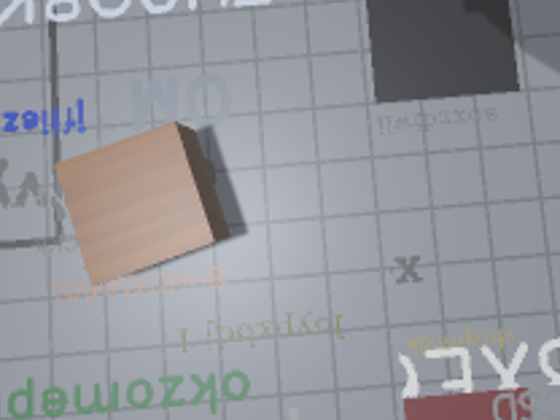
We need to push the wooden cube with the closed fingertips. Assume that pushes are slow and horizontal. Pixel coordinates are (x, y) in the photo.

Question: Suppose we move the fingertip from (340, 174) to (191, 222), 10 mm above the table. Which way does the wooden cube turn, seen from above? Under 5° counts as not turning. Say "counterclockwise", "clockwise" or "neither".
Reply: clockwise
